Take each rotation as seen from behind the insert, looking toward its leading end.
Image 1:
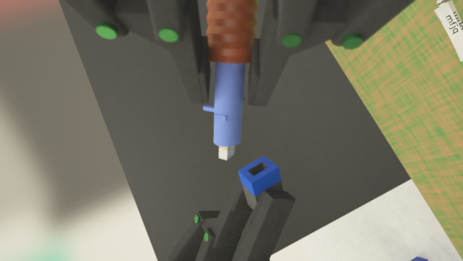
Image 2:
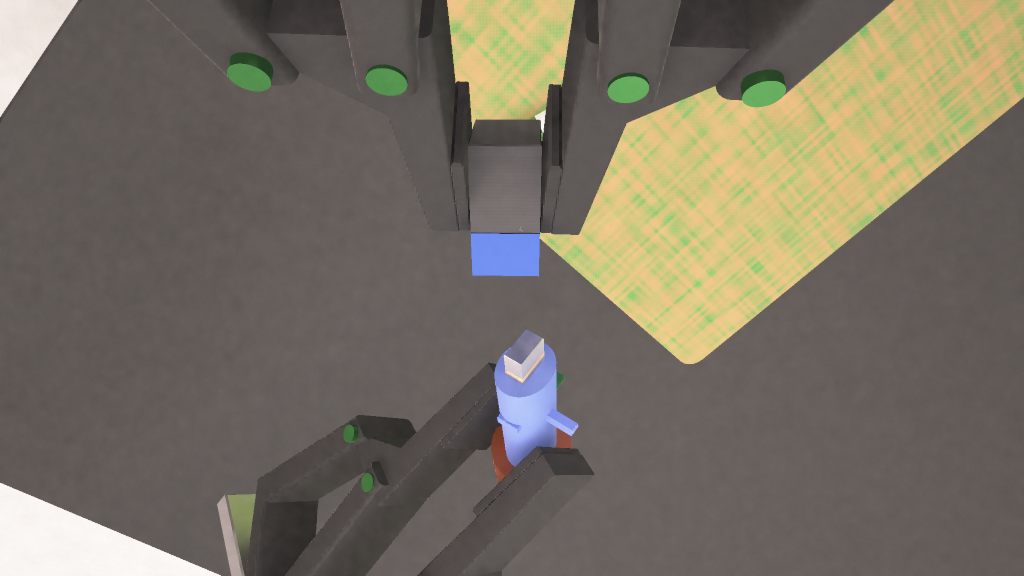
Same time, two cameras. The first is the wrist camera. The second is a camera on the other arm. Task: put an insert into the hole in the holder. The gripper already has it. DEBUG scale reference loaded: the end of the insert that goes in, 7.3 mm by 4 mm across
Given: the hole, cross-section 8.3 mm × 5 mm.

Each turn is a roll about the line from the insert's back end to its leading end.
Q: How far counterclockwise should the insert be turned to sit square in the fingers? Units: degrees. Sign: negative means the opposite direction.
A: 27
